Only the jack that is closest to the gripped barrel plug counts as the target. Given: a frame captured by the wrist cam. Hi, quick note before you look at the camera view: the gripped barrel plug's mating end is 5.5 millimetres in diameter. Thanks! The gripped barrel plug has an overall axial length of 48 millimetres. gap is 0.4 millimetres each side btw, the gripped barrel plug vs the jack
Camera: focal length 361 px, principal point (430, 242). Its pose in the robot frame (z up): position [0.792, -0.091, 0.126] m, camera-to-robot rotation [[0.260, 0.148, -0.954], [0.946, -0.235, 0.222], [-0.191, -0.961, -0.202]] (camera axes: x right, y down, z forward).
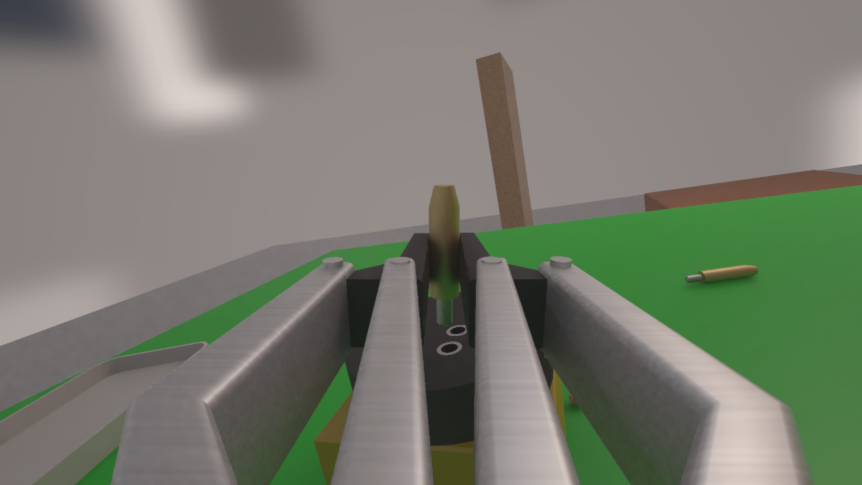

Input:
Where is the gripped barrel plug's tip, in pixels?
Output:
(444, 323)
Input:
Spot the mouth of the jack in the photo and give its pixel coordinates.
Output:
(449, 348)
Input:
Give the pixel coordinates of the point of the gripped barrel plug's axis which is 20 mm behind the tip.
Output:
(444, 269)
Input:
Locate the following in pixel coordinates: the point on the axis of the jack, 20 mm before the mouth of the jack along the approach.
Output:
(439, 296)
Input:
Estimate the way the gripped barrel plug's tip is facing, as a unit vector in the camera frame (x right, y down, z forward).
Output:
[0.01, 0.97, 0.24]
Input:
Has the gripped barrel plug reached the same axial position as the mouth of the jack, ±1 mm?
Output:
no
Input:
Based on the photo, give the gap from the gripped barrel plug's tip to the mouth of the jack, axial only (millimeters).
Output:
9.6 mm
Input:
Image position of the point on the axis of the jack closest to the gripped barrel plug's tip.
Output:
(444, 323)
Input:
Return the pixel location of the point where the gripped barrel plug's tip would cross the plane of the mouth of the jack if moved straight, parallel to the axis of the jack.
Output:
(449, 348)
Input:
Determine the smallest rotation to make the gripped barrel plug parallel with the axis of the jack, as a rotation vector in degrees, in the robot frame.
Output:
[9, -5, 0]
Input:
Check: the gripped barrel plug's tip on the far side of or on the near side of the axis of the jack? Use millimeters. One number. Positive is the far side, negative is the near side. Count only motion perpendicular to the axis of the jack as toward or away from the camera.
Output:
0.1
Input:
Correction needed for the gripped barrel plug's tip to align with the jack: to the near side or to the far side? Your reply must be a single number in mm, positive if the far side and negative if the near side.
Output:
-0.1
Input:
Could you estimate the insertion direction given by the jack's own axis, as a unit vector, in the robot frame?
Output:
[0.00, 0.00, -1.00]
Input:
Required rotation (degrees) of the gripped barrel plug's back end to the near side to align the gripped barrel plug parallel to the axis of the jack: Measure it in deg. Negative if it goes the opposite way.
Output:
-3
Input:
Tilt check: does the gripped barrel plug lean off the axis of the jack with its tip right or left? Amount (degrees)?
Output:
left, 10°
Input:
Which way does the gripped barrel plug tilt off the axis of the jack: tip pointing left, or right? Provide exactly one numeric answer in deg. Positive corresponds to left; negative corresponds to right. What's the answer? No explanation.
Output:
10
